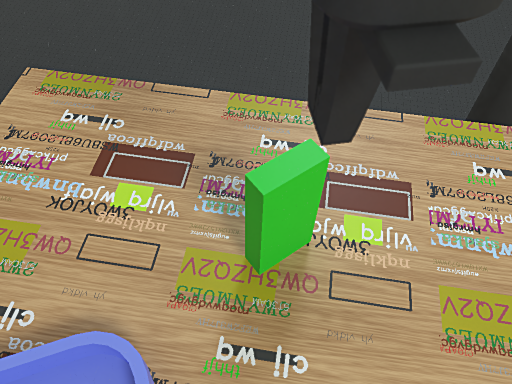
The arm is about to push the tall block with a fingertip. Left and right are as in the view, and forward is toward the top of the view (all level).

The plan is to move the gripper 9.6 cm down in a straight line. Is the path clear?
Yes
